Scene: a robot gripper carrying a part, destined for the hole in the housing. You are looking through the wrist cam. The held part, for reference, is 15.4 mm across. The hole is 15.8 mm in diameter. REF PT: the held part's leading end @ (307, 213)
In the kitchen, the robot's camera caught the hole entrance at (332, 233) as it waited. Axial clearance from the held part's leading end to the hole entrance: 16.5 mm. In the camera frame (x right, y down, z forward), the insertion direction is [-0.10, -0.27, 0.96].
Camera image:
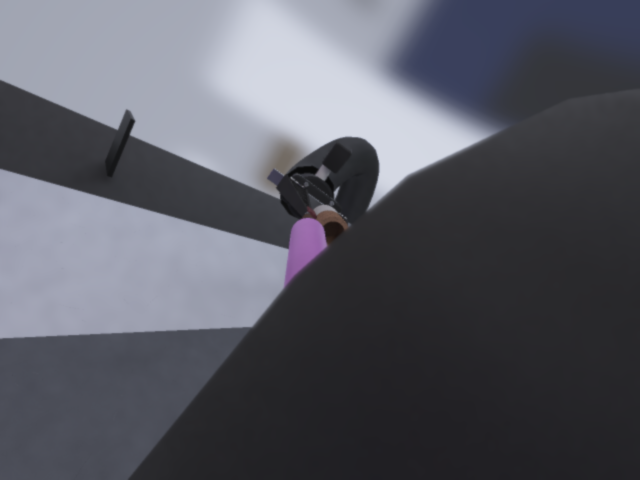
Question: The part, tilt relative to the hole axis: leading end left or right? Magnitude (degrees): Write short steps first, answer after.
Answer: Leading end at (307, 213)
50 mm back along its center line: (308, 248)
If it were straight, that would be at (316, 237)
The difference has a component of 8.4 px left
At about 2.48 px/mm, that's 8.4 / 2.48 = 3.4 mm
Its back end leans asin(3.4 / 50) = 4° that way, so its leading end points right
Answer: 4° right
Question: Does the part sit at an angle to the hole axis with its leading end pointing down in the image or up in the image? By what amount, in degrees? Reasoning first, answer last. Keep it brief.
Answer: Leading end at (307, 213)
50 mm back along its center line: (308, 248)
If it were straight, that would be at (316, 237)
The difference has a component of 11.6 px down in the image
At about 2.38 px/mm, that's 11.6 / 2.38 = 4.9 mm
Its back end leans asin(4.9 / 50) = 6° that way, so its leading end points up in the image
Answer: 6° up
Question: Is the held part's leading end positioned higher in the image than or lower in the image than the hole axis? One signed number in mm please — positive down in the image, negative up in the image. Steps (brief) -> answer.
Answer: Leading end at (307, 213), hole at (332, 233)
Gap along the axis ≈ 16.5 mm
Pushed straight in, it lands at (305, 207)
Its miss has a component of 26.1 px up in the image
Scale that way ≈ 1.56 px/mm
Offset = 26.1 / 1.56 = 16.7 mm
Answer: -16.7
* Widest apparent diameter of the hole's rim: 25 px
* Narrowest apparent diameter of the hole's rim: 24 px
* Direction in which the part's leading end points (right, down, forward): [-0.04, -0.36, 0.93]
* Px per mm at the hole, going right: 1.6
